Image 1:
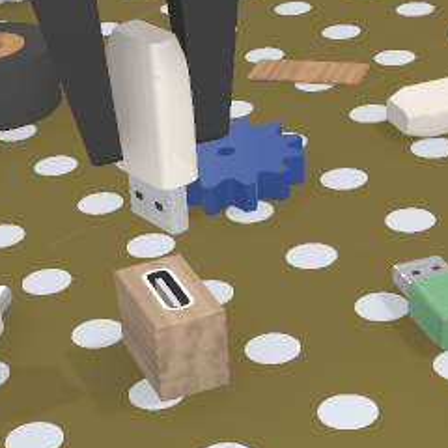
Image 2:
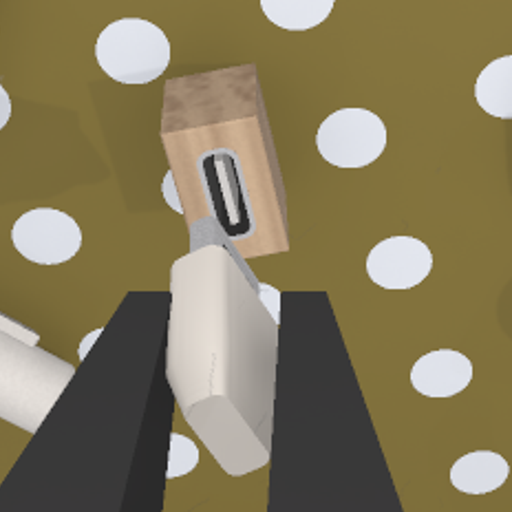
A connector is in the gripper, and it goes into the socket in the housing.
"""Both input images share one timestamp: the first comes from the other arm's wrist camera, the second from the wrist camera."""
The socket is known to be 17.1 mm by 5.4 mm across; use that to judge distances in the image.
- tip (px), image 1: [160, 219]
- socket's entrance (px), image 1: [167, 288]
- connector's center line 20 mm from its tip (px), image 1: [152, 131]
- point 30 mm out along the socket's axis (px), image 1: [155, 164]
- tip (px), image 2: [224, 255]
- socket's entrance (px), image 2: [226, 195]
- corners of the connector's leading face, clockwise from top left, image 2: [186, 224], [212, 212], [262, 285], [236, 297]
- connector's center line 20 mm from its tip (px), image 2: [225, 336]
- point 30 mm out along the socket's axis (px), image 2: [226, 304]
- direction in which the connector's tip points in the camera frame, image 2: [-0.07, -0.49, 0.87]
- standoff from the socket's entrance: 1.73 cm
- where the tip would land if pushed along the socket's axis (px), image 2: [225, 196]
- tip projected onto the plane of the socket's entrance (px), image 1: [166, 289]

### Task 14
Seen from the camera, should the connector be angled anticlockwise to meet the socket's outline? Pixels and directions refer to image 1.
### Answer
No

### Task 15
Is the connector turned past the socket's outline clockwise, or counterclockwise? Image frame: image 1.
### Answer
counterclockwise

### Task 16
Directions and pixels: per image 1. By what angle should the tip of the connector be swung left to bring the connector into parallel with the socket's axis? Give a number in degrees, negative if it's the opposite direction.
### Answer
-0.6

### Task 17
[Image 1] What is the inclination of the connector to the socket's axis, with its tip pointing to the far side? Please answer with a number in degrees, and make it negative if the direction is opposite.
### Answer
-0.2

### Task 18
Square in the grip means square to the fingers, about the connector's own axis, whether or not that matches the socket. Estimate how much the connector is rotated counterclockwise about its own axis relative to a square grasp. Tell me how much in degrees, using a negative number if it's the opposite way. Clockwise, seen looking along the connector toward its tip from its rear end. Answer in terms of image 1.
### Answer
26.7

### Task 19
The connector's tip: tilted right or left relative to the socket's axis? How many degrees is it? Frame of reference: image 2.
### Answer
left, 0.6°
